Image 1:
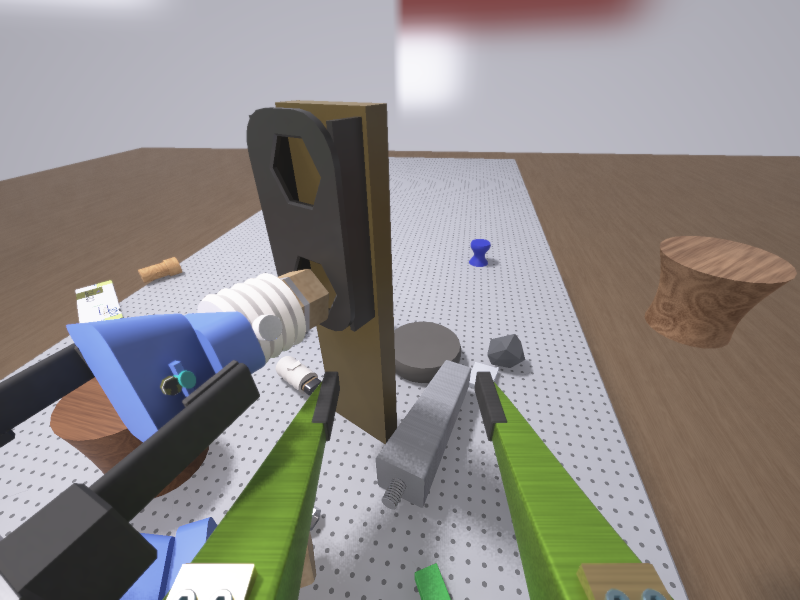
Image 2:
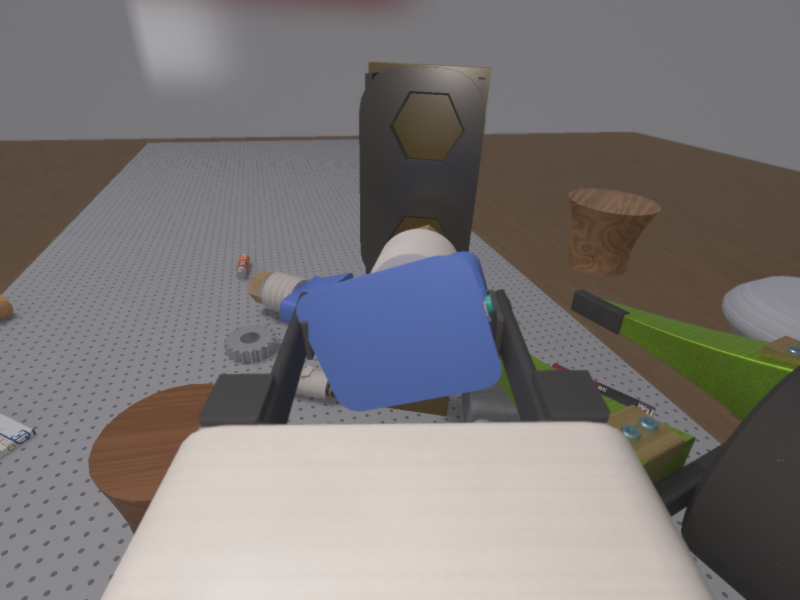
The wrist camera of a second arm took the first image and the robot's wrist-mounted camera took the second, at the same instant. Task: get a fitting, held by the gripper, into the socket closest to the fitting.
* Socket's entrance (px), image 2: (419,244)

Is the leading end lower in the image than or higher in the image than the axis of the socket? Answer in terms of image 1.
Lower

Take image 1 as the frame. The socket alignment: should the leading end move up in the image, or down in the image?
Up
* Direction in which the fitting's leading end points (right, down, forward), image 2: [0.14, -0.43, 0.89]
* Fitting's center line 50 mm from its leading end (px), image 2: (411,295)

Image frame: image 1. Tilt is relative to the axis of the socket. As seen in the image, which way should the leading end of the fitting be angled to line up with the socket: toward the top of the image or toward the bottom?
top
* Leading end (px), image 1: (310,294)

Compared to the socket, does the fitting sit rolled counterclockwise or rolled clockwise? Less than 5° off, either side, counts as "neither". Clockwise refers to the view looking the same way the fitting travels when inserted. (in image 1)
Counterclockwise

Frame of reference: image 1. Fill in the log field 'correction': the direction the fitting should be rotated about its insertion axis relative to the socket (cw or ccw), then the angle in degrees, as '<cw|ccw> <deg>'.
cw 21.8
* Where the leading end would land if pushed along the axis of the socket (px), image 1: (317,290)
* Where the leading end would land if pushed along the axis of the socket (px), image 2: (423,249)
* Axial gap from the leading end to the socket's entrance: 5 mm
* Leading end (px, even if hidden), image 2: (422,252)

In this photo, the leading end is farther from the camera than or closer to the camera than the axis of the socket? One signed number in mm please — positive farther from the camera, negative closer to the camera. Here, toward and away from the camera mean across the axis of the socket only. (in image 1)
-1
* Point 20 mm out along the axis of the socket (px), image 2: (414,261)

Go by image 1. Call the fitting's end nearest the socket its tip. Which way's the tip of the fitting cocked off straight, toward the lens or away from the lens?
Away

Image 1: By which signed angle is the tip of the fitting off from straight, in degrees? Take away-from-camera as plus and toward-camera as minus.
+3.2°
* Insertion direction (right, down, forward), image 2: [0.16, -0.50, 0.85]
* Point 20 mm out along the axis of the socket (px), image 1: (281,303)
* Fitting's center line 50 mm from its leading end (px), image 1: (215,341)
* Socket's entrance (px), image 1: (313,285)
